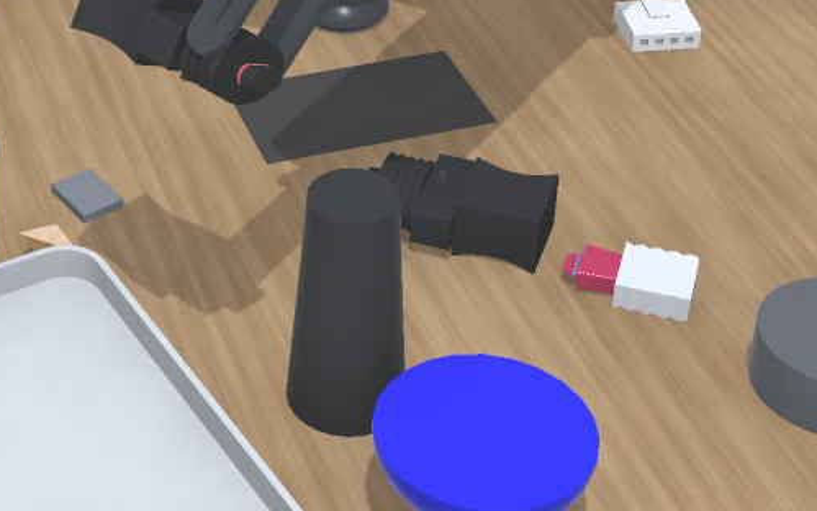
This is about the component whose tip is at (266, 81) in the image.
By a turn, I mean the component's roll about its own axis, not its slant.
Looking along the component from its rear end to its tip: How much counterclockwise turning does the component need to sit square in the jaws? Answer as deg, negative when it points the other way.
21
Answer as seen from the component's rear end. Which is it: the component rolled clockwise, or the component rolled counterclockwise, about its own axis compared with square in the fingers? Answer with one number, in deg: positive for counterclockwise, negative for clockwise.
-21
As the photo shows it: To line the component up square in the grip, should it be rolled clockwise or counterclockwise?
clockwise
